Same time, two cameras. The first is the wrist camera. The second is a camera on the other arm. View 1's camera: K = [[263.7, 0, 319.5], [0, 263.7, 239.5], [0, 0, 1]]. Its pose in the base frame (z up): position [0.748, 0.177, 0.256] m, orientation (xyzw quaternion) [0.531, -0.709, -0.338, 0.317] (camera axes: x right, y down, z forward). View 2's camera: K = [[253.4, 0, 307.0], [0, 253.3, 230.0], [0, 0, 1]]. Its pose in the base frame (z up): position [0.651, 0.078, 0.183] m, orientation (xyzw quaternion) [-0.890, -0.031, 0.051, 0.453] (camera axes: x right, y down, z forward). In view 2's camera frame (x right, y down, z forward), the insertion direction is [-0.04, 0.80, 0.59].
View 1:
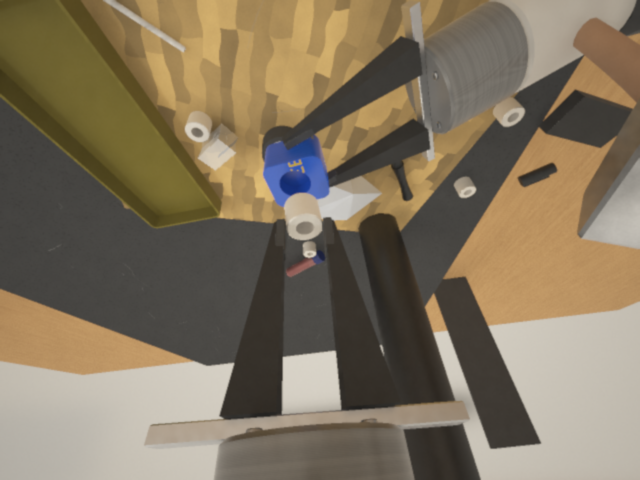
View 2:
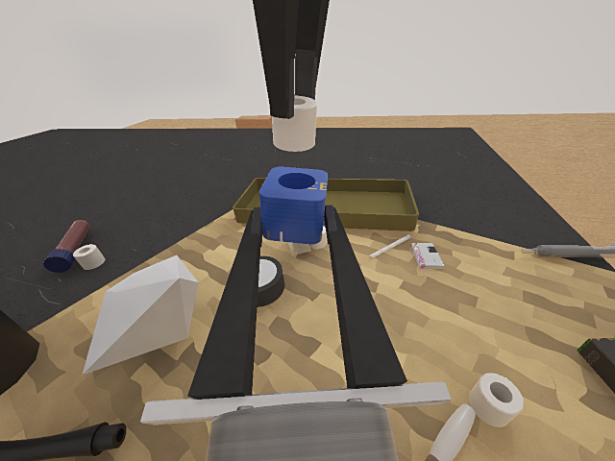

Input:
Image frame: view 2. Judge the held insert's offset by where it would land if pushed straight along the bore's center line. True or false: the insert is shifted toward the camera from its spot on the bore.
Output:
True
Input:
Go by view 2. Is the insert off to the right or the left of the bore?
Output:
It's off to the left.
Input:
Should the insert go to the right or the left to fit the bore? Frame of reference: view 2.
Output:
It should go to the right.
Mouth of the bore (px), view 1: (295,184)
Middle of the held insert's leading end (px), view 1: (301,206)
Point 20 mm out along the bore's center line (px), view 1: (295,203)
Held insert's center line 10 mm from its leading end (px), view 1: (303,217)
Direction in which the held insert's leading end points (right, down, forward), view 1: [-0.15, -0.73, 0.67]
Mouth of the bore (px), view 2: (296,180)
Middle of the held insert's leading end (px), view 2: (294,142)
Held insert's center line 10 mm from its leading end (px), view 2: (294,122)
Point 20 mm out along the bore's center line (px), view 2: (297,145)
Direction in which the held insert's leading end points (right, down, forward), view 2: [-0.04, 0.75, 0.67]
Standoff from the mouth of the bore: 22.5 mm
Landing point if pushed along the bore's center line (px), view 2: (293,183)
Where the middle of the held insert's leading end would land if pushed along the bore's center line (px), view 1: (300,184)
